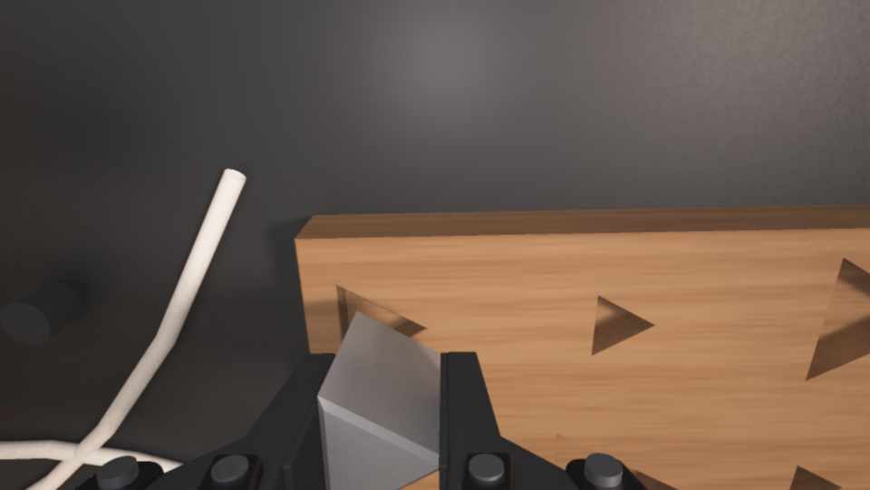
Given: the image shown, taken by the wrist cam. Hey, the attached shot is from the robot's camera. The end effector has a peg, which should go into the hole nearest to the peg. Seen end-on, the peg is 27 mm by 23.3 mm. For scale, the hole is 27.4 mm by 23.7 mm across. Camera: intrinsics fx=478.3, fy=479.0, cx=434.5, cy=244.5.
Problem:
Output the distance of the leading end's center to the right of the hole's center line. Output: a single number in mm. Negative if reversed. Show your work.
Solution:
Leading end at (391, 357), hole at (369, 329)
Gap along the axis ≈ 10.6 mm
Pushed straight in, it lands at (394, 335)
Its miss has a component of 26.0 px to the right
Scale that way ≈ 3.62 px/mm
Offset = 26.0 / 3.62 = 7.2 mm
Answer: 7.2
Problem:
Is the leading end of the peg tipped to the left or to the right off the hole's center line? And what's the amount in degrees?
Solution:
2° right
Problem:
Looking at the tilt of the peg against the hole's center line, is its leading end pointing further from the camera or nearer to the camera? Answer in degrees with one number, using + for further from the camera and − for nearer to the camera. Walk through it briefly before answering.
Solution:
If it were straight, the peg would be seen about 35° from end-on
It's seen about 28° from end-on
Its back end leans 35 - 28 = 7° nearer to the camera, so its leading end points further from the camera
Answer: 7
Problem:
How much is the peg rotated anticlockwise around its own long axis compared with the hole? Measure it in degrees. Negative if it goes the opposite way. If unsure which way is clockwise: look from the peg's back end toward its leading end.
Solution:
0
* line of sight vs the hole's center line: 32°
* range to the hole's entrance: 13.5 cm
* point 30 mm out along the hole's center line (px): (350, 402)
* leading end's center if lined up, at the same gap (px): (363, 351)
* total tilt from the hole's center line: 7°
